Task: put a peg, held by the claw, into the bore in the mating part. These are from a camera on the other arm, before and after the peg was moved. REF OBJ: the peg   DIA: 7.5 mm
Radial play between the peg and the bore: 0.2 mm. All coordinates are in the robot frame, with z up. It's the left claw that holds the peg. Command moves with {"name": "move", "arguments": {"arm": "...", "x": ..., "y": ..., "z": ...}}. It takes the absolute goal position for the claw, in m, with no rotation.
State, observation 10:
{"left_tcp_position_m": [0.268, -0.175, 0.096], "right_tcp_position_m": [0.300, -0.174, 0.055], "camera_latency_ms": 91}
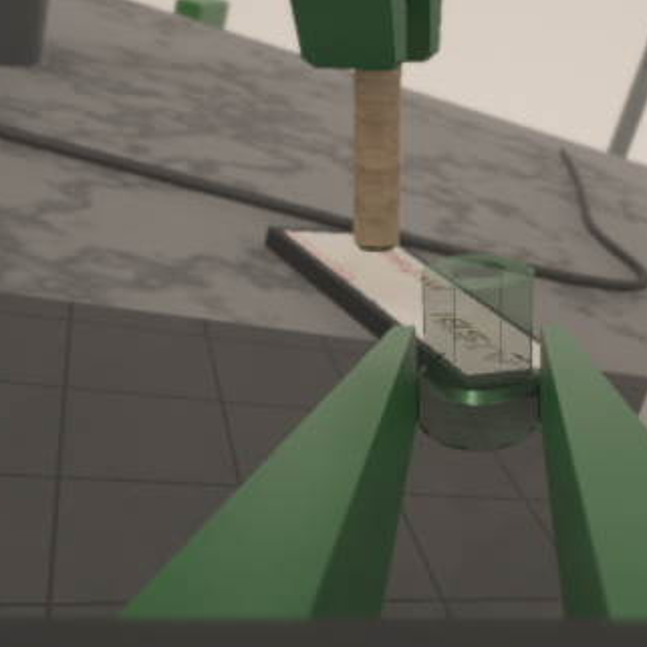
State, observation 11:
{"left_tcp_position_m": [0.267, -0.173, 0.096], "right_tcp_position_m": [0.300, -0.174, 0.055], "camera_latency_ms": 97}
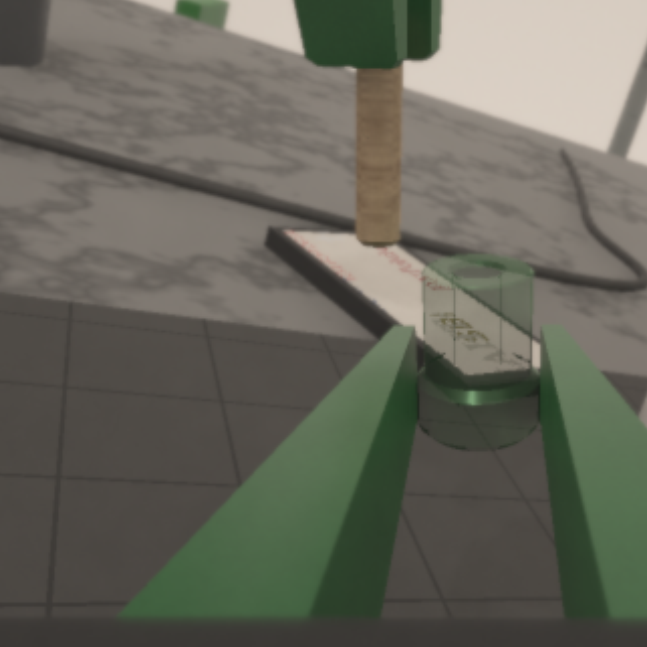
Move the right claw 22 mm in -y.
{"name": "move", "arguments": {"arm": "right", "x": 0.300, "y": -0.196, "z": 0.055}}
